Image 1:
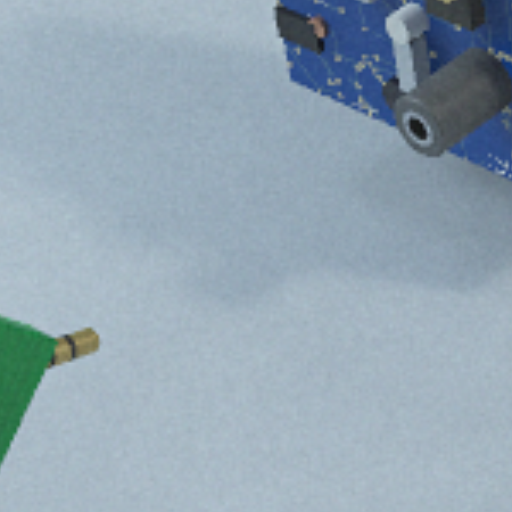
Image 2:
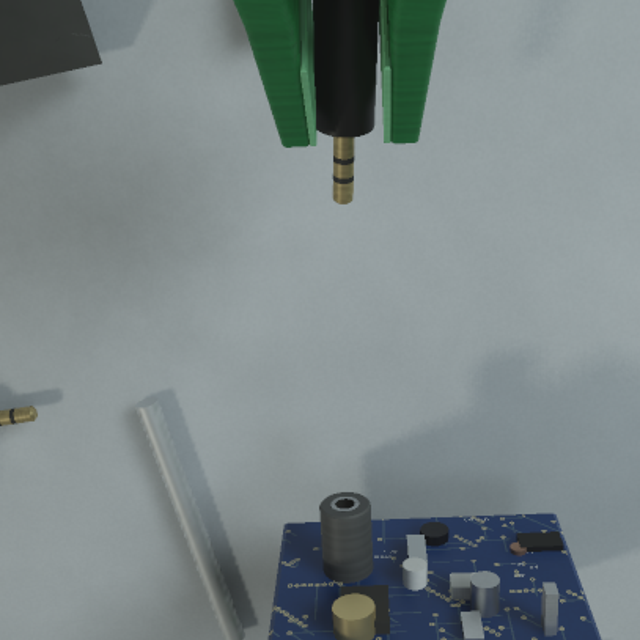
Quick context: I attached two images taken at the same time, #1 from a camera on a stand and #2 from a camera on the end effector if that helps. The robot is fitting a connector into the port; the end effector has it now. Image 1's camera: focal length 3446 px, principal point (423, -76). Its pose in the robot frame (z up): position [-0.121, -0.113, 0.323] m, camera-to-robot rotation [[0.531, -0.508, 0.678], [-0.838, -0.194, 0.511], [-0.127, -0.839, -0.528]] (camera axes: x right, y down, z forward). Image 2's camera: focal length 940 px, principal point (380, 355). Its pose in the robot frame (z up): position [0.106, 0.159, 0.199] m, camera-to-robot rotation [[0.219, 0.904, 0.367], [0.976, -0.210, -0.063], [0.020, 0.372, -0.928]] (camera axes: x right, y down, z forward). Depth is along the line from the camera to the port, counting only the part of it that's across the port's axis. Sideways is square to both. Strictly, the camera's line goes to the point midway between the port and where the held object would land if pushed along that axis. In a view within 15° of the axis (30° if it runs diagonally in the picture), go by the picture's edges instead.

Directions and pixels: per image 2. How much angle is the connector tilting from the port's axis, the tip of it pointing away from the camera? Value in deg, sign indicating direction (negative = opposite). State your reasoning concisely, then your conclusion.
If it were straight, the connector would be seen about 78° from end-on
It's seen about 61° from end-on
Its back end leans 78 - 61 = 17° towards the camera, so its tip points away from the camera
Answer: 17
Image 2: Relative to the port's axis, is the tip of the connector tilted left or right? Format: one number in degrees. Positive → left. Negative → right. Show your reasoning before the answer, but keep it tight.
Tip at (343, 201)
30 mm back along its center line: (345, 25)
If it were straight, that would be at (334, 15)
The difference has a component of 10.3 px right
At about 6.42 px/mm, that's 10.3 / 6.42 = 1.6 mm
Its back end leans asin(1.6 / 30) = 3° that way, so its tip points left
Answer: 3
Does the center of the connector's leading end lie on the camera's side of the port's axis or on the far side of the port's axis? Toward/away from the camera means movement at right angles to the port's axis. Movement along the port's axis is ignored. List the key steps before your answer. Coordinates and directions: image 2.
Image 2: tip at (343, 201), port at (345, 504)
Image 1: tip at (94, 339), port at (418, 128)
Let g be the gap along the axis, d the offset away from image 2's camera, and s the offset to the right in image 2
s ≈ 2.4 mm
In image 2 it looks 51.2 mm out along the axis: 0.86 g + 0.51 d = 51.2
In image 1 it looks -2.7 mm across the axis (down is positive): 0.75 d - 0.66 s = -2.7
Solving: g = 60.4 mm, d = -1.5 mm
Answer: camera's side
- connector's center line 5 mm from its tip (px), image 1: (64, 349)
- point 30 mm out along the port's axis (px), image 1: (270, 236)
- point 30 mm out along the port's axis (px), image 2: (337, 363)
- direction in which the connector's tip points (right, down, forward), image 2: [-0.04, 0.79, 0.61]
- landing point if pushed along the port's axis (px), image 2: (357, 507)
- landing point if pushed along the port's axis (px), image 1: (404, 115)
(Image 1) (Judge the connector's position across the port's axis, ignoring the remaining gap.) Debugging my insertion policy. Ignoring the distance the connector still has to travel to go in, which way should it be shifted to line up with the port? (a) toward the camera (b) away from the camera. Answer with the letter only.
a
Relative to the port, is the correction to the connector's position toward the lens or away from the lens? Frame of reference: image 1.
Toward the lens
